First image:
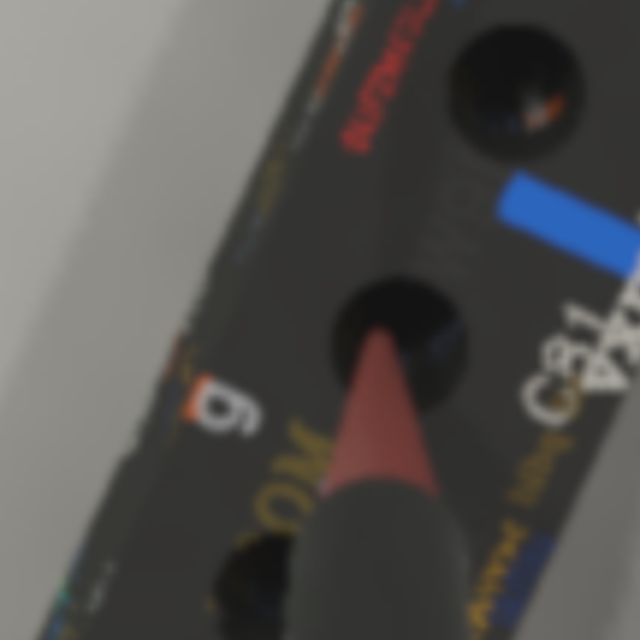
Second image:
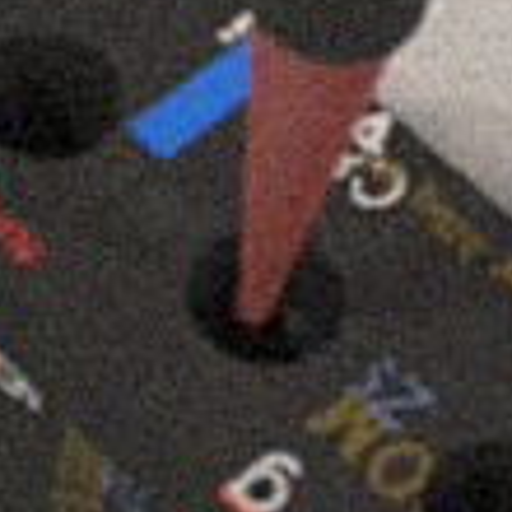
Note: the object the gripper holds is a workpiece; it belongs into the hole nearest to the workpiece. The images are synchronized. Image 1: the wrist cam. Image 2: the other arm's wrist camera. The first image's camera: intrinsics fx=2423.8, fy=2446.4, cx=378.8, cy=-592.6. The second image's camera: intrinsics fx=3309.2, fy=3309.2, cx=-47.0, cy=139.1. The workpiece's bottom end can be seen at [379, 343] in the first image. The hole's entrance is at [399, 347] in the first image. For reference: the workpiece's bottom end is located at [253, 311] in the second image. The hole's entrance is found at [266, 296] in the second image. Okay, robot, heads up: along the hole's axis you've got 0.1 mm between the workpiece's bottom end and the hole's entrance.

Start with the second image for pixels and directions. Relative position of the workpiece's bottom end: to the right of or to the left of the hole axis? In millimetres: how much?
0.6 mm left
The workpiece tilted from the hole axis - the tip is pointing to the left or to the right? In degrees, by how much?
0°
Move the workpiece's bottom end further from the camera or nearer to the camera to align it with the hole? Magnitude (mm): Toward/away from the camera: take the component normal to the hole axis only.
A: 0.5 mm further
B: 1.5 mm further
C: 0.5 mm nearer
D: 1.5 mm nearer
B
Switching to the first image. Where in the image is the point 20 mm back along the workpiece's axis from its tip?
[379, 452]
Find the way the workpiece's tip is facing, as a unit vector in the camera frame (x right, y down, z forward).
[0.00, 0.00, 1.00]
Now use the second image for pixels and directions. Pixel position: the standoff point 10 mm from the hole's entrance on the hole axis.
[286, 216]
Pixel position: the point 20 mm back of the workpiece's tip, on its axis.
[294, 145]
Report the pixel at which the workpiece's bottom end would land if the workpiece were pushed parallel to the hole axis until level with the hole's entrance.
[253, 312]
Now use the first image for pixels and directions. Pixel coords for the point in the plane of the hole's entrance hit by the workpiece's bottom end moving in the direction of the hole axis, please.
[379, 342]
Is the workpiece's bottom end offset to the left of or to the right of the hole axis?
Left
